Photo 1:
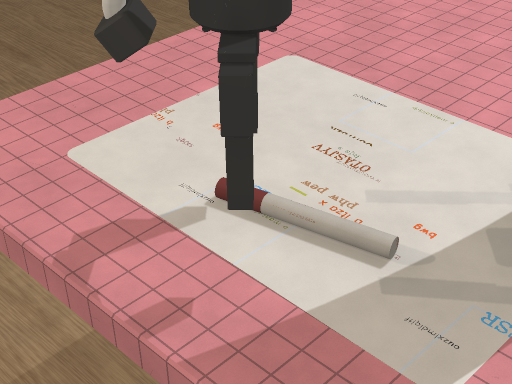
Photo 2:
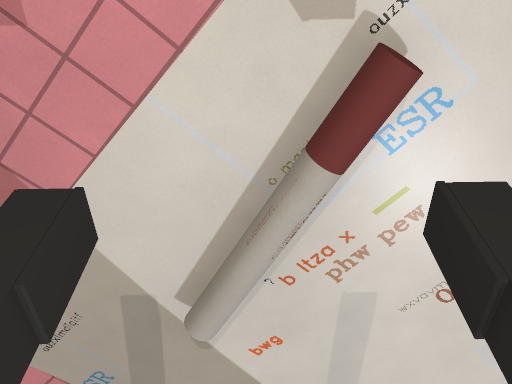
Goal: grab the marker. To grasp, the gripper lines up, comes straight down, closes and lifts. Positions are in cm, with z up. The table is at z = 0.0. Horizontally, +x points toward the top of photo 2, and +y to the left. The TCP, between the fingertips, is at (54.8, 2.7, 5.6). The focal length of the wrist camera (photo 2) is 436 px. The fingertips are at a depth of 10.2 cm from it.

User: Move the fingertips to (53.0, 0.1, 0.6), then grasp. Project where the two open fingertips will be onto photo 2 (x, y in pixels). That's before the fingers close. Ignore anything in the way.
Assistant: (220, 168) and (443, 164)

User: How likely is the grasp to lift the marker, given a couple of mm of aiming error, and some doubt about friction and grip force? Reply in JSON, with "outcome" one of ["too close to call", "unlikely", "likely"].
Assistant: {"outcome": "likely"}
